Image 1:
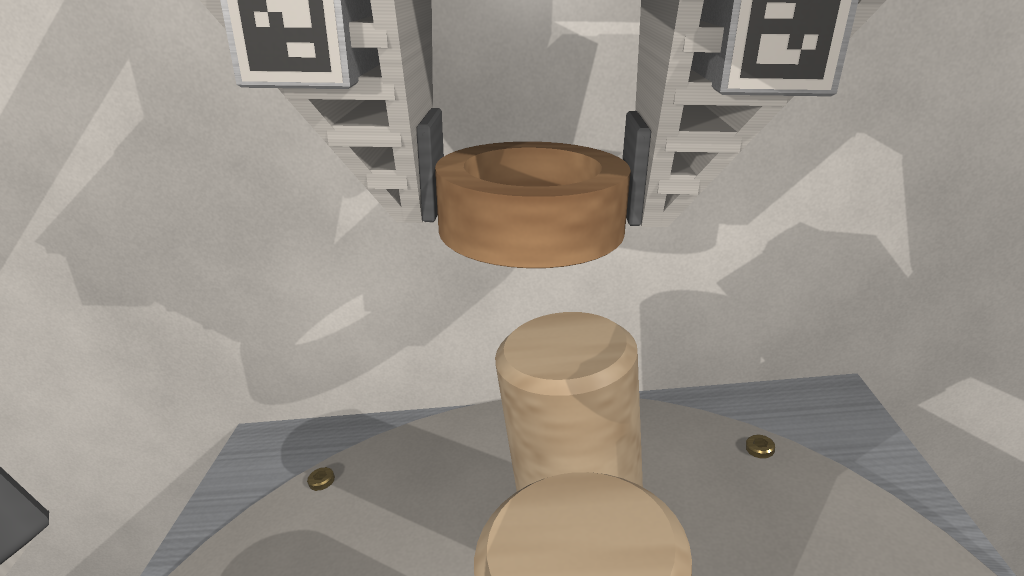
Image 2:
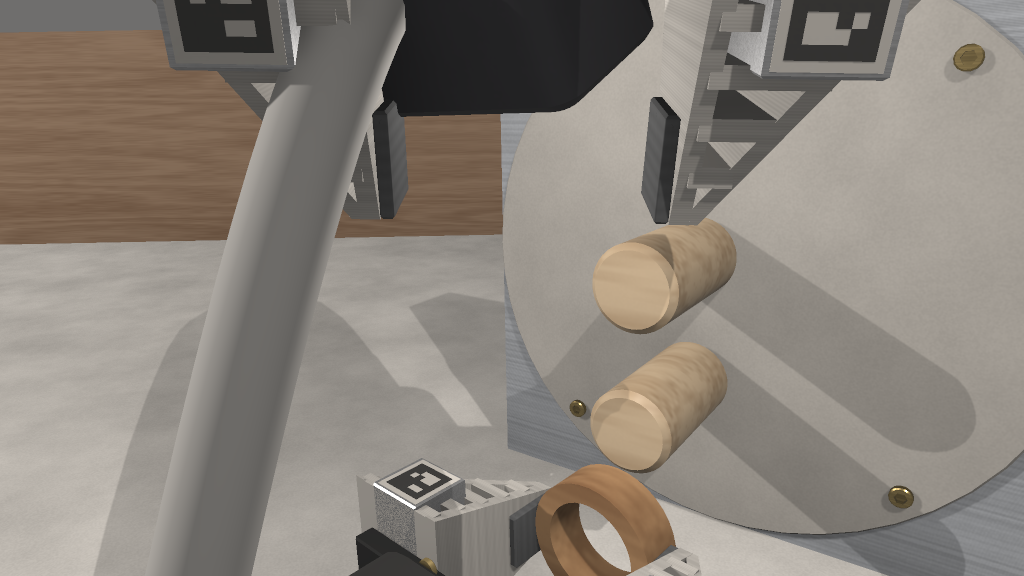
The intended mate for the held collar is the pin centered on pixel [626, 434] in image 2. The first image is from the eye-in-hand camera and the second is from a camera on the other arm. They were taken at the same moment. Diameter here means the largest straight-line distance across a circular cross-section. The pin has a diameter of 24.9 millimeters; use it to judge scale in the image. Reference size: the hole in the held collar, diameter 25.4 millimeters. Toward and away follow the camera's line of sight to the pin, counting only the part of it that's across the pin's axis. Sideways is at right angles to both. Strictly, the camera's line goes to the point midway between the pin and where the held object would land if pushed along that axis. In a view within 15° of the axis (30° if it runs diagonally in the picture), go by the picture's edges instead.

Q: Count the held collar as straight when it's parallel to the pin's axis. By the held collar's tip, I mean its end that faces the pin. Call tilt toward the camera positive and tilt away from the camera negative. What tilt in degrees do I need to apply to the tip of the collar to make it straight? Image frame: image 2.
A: -5°
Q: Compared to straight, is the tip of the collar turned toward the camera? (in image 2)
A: Yes
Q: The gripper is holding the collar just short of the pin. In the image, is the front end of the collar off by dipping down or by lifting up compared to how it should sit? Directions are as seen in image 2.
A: down
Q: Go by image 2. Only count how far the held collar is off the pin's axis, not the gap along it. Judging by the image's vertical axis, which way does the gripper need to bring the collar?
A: Up
